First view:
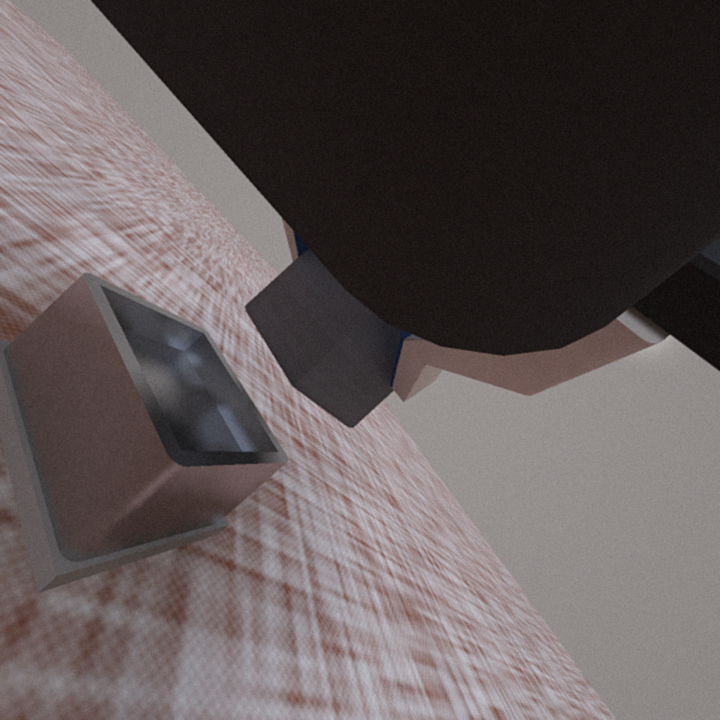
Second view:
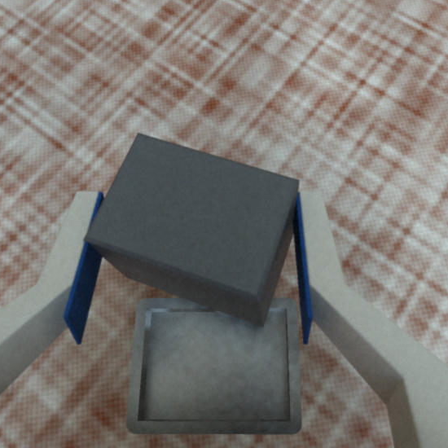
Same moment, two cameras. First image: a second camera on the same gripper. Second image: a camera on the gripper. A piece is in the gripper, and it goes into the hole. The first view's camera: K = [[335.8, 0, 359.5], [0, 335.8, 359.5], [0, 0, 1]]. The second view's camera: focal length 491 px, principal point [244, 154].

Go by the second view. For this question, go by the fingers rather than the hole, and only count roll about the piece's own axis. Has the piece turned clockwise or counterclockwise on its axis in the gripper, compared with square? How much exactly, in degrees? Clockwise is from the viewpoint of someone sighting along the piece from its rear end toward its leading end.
20 degrees clockwise
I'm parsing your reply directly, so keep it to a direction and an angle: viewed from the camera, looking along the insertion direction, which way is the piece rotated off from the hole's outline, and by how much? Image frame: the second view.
clockwise 19°
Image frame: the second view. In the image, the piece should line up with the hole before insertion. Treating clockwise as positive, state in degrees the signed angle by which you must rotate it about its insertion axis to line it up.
-19°
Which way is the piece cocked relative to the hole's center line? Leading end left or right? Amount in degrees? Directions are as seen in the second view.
2 degrees right
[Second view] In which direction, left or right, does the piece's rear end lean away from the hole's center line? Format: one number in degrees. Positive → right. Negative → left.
-2
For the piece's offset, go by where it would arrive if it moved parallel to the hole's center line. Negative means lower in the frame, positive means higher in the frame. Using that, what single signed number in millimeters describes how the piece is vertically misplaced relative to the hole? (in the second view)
+27.3 mm
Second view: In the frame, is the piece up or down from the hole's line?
It's up from the line in the frame.
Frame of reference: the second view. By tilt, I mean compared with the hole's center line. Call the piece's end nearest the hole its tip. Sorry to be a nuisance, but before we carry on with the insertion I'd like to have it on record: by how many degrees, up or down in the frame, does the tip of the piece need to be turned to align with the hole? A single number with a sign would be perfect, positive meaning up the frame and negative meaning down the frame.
+2°
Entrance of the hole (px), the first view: [196, 374]
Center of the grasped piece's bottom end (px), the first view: [294, 367]
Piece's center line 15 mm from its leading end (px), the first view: [333, 332]
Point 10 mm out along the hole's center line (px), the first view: [230, 343]
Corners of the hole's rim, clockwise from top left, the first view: [99, 284], [204, 333], [278, 452], [181, 450]
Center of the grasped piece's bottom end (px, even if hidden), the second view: [212, 254]
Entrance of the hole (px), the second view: [215, 362]
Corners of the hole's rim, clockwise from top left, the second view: [146, 308], [286, 308], [290, 421], [137, 421]
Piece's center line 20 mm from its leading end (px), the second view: [202, 231]
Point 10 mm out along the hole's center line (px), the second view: [211, 361]
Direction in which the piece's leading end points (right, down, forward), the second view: [0.06, 0.46, 0.89]
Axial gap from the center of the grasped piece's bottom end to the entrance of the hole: 11.8 mm
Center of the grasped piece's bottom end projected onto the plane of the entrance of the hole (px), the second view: [215, 263]
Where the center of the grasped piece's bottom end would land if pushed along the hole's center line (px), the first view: [264, 394]
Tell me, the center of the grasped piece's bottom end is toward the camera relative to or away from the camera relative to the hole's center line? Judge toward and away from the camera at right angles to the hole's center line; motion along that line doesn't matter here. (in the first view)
Away
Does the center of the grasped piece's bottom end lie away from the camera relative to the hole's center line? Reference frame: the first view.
Yes
